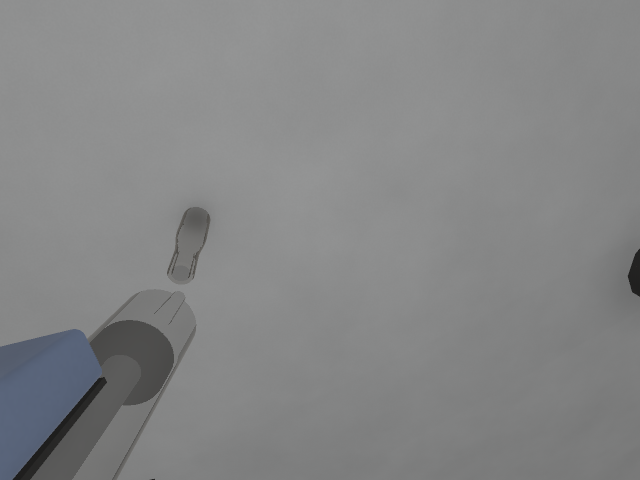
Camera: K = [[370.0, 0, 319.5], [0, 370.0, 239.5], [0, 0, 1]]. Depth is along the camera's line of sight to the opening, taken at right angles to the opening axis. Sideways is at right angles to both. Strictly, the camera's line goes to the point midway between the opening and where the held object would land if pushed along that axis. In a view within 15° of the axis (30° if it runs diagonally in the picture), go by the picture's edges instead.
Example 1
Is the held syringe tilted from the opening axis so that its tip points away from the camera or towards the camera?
Away
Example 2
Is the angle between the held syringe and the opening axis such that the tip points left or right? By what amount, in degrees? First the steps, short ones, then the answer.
Tip at (178, 297)
50 mm back along its center line: (89, 414)
If it were straight, that would be at (140, 440)
The difference has a component of 56.8 px left
At about 5.73 px/mm, that's 56.8 / 5.73 = 9.9 mm
Its tail end leans asin(9.9 / 50) = 11° that way, so its tip points right
So: Right, 11 degrees
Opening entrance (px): (181, 273)
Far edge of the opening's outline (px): (178, 280)
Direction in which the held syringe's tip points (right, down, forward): [-0.03, -0.29, 0.96]
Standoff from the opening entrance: 15.2 mm
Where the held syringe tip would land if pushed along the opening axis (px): (185, 273)
